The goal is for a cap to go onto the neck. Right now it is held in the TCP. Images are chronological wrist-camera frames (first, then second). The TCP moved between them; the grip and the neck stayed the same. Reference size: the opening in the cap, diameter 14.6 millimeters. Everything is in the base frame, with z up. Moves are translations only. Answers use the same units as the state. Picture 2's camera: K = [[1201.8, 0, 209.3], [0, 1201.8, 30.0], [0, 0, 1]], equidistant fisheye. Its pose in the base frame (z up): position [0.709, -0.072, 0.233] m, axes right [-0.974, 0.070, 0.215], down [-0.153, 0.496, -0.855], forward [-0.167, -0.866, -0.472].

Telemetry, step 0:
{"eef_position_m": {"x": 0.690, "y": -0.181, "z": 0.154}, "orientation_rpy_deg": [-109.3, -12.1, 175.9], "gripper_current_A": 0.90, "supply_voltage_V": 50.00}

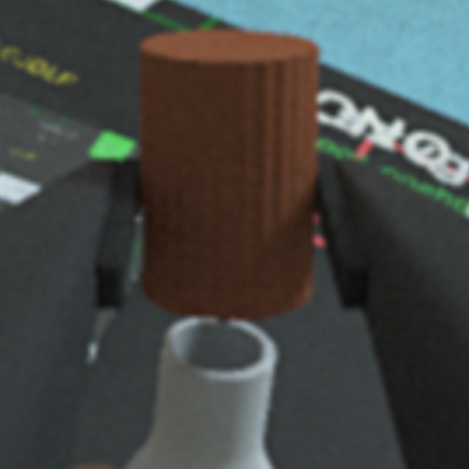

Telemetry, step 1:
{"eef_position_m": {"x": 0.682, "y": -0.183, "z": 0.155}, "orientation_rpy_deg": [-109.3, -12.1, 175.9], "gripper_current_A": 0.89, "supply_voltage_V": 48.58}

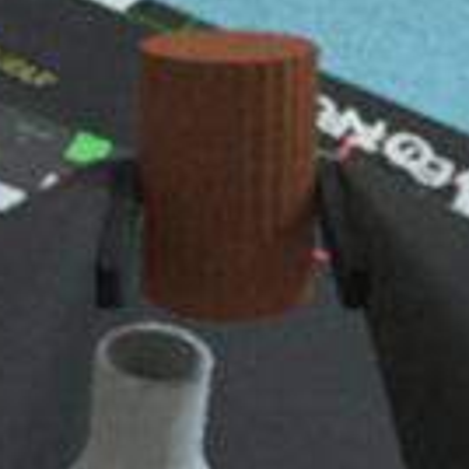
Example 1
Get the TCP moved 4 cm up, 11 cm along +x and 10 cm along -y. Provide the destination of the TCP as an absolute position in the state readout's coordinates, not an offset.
{"x": 0.792, "y": -0.283, "z": 0.195}
